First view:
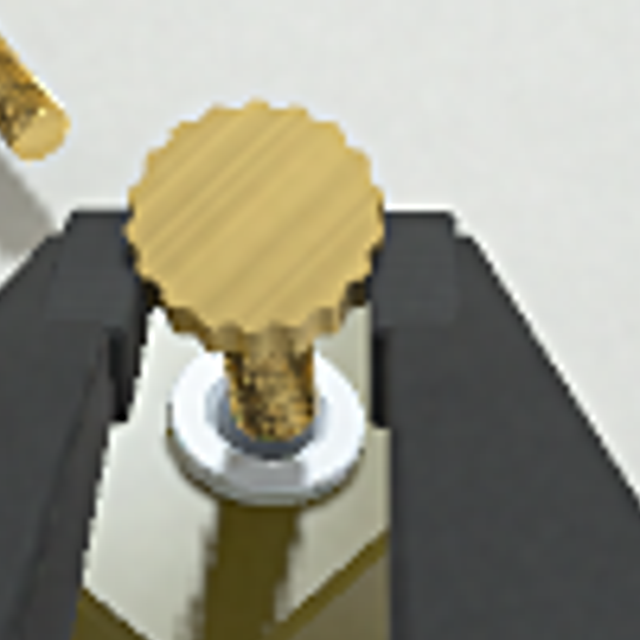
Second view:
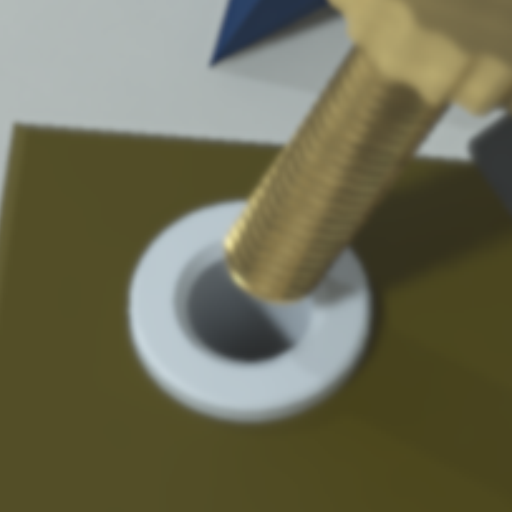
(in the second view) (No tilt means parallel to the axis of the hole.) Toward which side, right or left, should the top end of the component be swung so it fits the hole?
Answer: left
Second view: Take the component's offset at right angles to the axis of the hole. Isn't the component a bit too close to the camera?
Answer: No
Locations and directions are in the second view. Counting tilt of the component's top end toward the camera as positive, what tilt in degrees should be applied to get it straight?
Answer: 4°
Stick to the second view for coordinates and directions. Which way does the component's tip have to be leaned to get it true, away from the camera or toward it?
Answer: Away
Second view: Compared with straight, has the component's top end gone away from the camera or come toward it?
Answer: Away
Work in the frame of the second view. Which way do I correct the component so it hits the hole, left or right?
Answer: left
